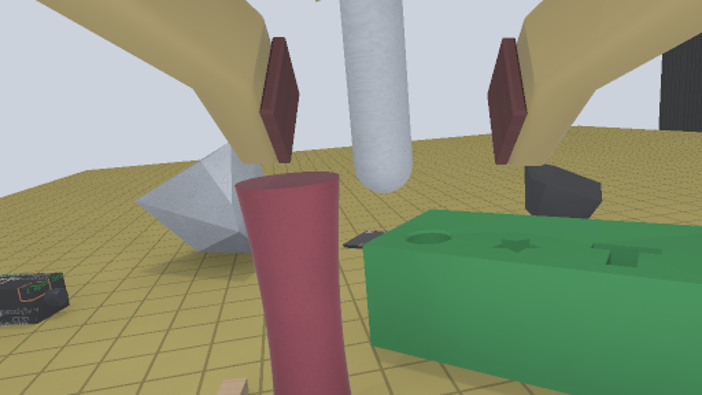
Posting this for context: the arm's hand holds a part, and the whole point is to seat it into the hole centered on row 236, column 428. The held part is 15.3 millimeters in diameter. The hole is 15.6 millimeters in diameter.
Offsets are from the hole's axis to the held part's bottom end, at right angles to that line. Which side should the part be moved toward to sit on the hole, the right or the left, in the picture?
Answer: right
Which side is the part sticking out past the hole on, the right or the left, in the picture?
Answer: left
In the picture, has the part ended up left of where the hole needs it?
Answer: Yes
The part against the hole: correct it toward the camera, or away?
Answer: away
